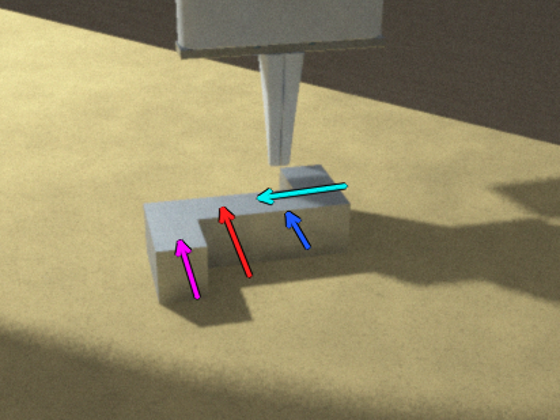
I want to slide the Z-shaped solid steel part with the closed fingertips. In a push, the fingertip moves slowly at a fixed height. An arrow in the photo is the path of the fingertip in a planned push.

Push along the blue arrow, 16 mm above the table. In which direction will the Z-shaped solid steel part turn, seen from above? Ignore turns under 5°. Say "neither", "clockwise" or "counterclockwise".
counterclockwise

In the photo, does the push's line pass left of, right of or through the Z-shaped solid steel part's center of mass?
Right of it

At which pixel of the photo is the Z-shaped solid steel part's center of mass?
(246, 228)

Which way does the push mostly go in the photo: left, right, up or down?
up

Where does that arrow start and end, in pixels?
From (307, 247) to (288, 213)
